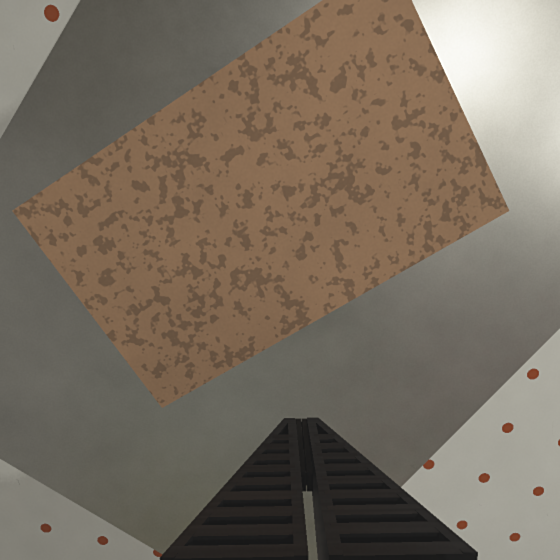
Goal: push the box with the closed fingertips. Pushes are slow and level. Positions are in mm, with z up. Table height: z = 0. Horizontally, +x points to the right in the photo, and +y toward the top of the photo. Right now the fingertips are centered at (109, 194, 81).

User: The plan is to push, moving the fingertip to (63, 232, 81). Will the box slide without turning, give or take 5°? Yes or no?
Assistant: No

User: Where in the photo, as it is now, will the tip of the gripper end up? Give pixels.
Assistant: (160, 321)

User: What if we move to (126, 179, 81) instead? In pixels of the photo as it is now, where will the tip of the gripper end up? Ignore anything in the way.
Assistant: (349, 462)

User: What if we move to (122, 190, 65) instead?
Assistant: (331, 409)

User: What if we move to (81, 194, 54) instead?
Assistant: (230, 387)

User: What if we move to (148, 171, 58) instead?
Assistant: (389, 441)

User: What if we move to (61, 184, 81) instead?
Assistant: (165, 450)

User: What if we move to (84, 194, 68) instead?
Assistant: (234, 405)

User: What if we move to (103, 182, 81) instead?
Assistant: (283, 455)
